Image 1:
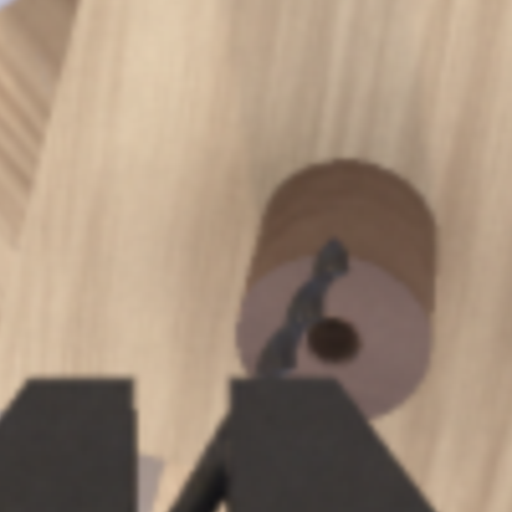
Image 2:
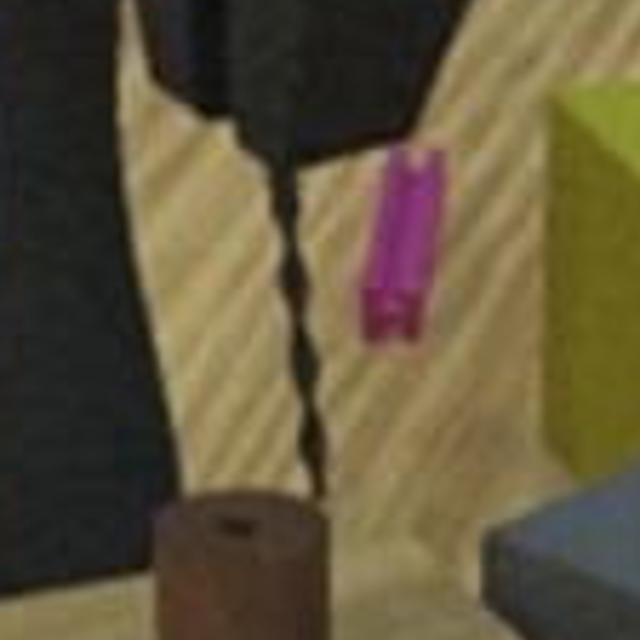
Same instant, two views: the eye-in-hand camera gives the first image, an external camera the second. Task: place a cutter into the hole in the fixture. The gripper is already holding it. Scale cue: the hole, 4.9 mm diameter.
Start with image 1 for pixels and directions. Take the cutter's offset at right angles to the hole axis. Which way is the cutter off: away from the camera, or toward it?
toward
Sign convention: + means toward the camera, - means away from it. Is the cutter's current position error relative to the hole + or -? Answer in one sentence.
The error is +.
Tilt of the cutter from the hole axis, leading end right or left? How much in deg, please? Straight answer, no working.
10.7 degrees right
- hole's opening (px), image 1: (332, 341)
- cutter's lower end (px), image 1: (339, 252)
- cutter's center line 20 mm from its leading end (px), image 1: (275, 366)
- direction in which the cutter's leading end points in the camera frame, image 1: [0.33, -0.34, 0.88]
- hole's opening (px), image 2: (242, 524)
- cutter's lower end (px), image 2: (319, 498)
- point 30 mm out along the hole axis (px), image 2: (238, 239)
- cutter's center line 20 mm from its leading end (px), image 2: (296, 303)
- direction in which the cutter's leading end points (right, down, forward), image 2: [0.11, 0.88, 0.46]
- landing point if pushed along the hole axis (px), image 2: (319, 501)
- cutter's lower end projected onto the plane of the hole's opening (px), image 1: (339, 251)
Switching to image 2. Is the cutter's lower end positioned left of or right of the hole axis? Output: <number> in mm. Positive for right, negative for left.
8
